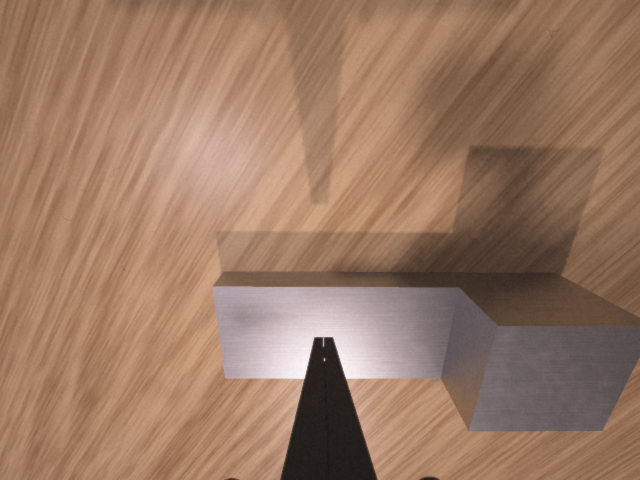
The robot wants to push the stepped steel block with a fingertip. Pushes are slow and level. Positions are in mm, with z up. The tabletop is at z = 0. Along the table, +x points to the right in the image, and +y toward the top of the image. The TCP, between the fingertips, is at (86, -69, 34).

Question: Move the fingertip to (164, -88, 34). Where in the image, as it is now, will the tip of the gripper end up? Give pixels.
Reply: (517, 377)

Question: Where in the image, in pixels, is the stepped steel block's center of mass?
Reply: (436, 336)

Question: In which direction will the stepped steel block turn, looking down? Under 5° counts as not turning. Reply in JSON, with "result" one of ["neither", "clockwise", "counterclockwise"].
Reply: {"result": "neither"}
